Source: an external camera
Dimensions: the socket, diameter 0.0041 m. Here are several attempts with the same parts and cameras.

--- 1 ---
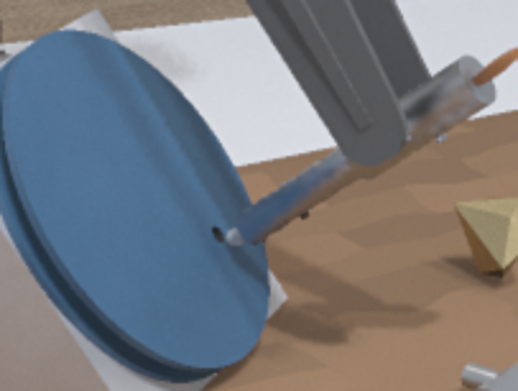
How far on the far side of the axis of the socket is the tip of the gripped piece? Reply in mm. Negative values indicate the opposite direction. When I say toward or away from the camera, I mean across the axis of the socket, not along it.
0.6
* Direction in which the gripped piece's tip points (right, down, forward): [-0.66, 0.41, 0.62]

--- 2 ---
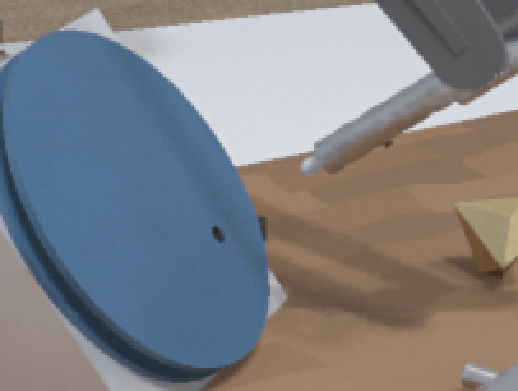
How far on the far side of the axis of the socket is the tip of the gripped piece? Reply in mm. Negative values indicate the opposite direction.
2.3
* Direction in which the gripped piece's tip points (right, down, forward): [-0.73, 0.41, 0.55]

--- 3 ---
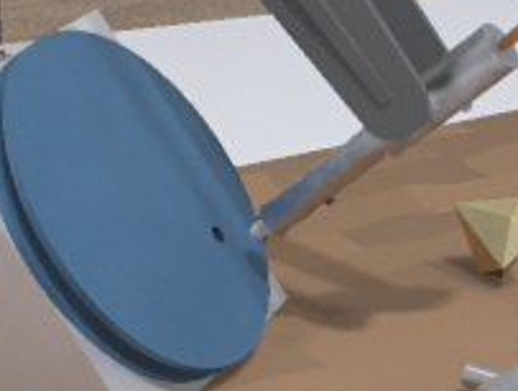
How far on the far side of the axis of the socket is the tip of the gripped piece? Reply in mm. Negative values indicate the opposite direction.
2.6
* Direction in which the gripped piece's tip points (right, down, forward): [-0.67, 0.50, 0.55]

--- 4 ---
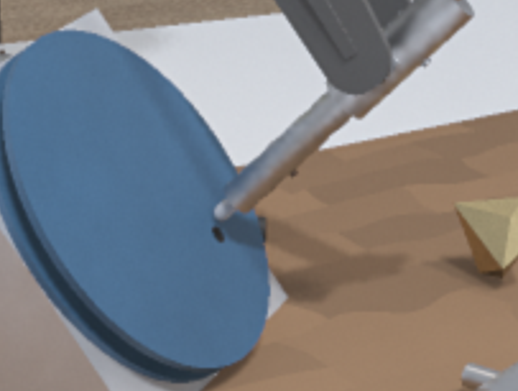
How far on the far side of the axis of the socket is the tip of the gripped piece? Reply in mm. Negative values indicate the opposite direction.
1.8
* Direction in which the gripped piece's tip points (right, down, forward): [-0.68, 0.61, 0.42]

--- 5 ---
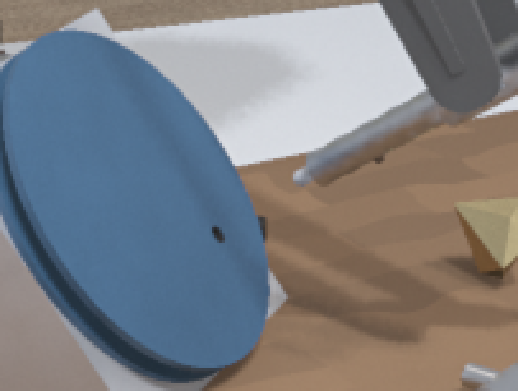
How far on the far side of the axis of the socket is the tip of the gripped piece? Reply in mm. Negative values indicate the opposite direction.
0.0
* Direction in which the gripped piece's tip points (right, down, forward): [-0.72, 0.35, 0.59]

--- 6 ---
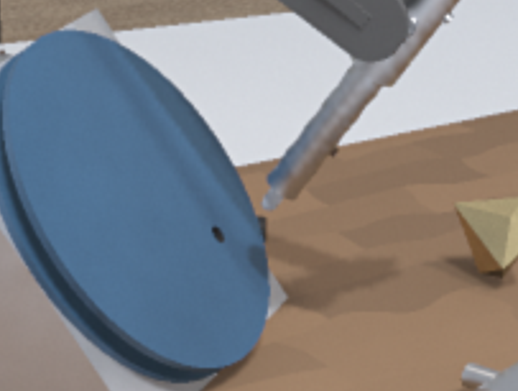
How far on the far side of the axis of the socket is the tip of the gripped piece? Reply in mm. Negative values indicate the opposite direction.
-1.1
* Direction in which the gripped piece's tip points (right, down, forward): [-0.53, 0.69, 0.49]

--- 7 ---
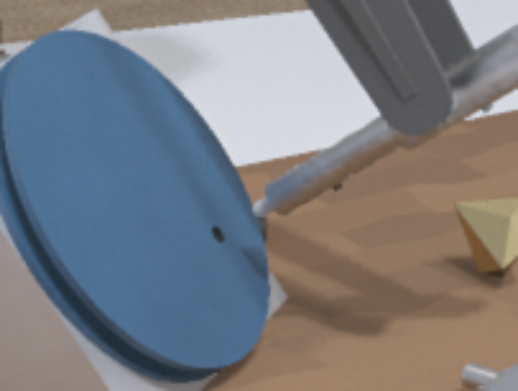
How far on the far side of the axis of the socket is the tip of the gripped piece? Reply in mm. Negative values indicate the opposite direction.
0.0
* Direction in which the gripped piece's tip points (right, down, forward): [-0.73, 0.41, 0.55]

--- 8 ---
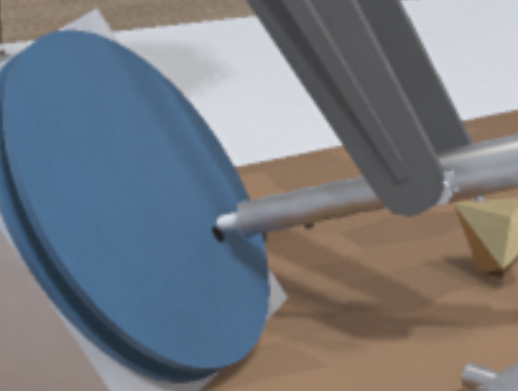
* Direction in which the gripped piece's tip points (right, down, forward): [-0.92, 0.17, 0.36]
